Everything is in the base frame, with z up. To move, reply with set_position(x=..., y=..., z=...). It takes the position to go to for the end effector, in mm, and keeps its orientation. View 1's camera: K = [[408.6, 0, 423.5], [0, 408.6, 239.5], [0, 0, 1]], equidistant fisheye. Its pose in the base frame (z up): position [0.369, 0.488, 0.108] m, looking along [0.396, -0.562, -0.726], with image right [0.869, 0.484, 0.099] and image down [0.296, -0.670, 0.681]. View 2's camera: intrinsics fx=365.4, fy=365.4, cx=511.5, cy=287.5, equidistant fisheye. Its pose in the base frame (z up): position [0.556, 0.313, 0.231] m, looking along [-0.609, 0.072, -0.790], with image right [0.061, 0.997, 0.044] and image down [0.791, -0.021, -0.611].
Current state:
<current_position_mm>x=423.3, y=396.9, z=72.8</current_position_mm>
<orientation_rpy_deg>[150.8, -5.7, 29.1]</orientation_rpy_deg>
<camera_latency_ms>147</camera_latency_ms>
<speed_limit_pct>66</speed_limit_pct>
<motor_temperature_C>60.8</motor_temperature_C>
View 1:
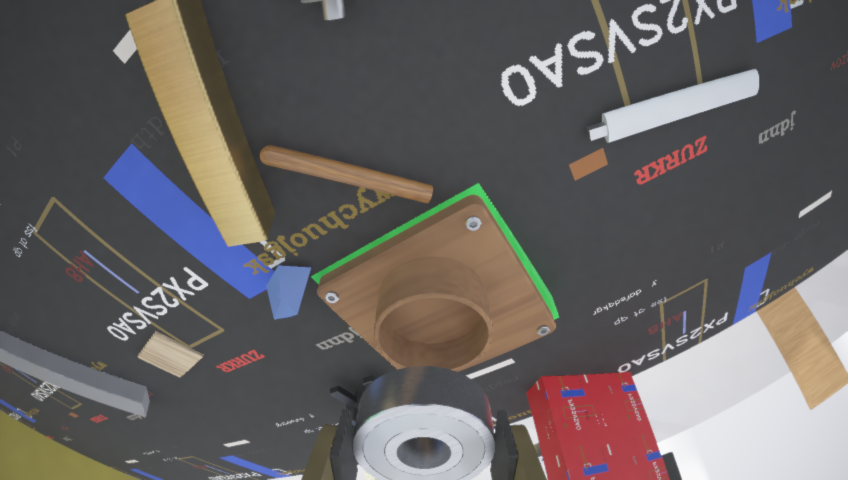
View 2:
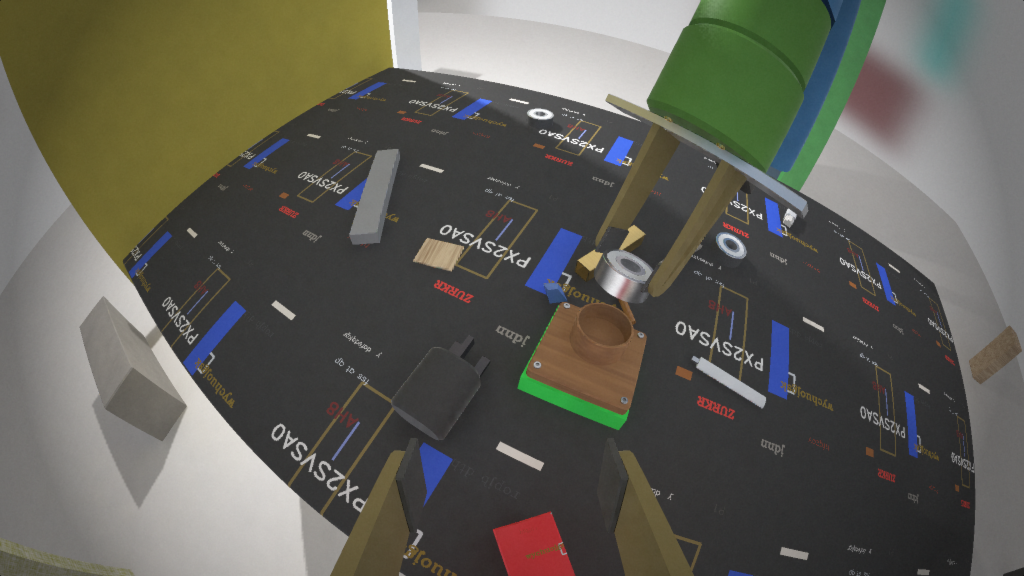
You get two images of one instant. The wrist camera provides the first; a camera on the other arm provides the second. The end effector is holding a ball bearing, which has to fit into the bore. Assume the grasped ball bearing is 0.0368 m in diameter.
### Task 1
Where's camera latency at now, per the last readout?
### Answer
147 ms
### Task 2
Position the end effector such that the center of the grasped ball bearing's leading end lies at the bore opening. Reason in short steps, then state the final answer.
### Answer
Now at x=423.3, y=396.9, z=72.8
Move by x=9.3, y=-4.0, z=-30.8
x: 423.3 + 9.3 = 432.6
y: 396.9 - 4.0 = 392.9
z: 72.8 - 30.8 = 42.0
Final answer: set_position(x=432.6, y=392.9, z=42.0)
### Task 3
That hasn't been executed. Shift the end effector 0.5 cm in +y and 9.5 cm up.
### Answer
set_position(x=423.3, y=401.9, z=167.8)
